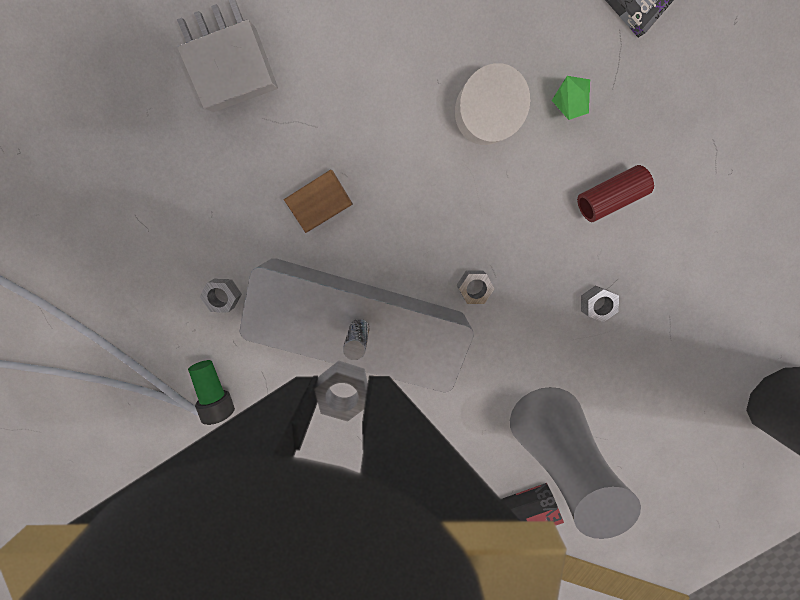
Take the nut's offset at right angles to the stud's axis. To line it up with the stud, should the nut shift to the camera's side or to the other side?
the other side
